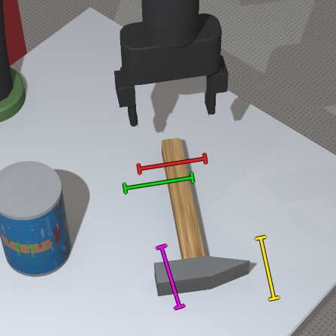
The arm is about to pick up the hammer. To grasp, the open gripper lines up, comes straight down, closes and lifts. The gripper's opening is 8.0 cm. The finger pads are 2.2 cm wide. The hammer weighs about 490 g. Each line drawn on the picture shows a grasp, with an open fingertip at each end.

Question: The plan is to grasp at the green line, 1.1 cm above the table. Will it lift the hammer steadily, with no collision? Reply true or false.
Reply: false
